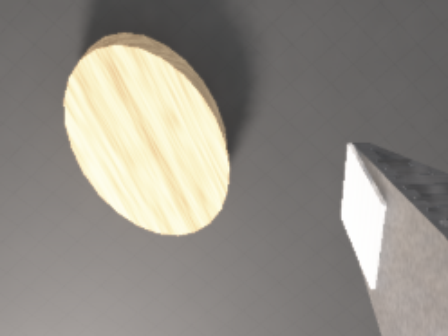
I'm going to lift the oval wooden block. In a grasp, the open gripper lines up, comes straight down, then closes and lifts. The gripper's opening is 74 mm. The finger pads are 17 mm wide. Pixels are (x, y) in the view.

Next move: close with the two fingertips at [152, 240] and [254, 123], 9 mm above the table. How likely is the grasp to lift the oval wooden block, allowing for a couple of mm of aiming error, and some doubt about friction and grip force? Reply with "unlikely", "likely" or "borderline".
borderline
